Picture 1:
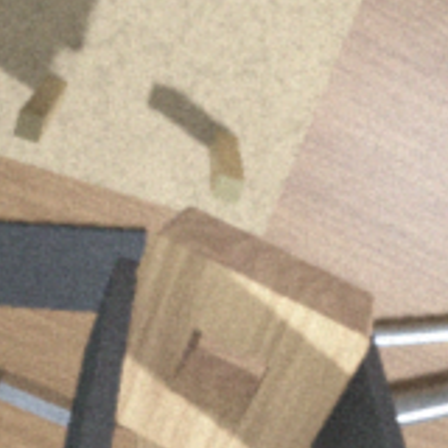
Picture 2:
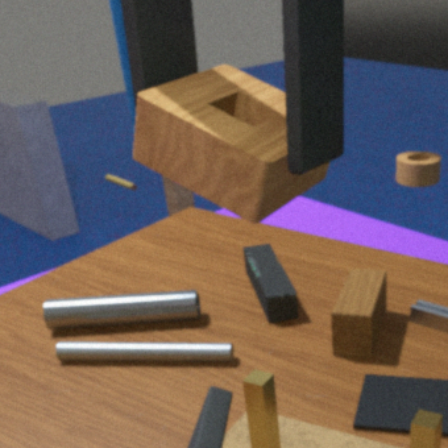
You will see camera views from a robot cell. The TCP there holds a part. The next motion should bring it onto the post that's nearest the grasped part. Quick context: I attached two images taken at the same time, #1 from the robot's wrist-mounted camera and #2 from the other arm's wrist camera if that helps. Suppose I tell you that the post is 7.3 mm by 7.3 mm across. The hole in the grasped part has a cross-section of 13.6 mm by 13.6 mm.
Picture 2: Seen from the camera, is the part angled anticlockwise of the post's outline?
No
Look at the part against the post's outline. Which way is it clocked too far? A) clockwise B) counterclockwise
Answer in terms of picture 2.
A
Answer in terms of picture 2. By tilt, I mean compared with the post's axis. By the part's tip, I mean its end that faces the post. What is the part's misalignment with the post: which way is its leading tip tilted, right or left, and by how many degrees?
Left, 15 degrees
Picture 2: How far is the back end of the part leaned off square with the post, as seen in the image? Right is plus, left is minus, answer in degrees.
15°
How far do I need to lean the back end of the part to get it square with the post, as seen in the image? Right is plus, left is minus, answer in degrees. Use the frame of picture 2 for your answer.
-15°
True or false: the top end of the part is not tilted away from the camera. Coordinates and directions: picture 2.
True
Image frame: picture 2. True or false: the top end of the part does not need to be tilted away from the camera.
False
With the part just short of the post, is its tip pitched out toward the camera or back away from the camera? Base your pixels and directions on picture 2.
Back away from the camera
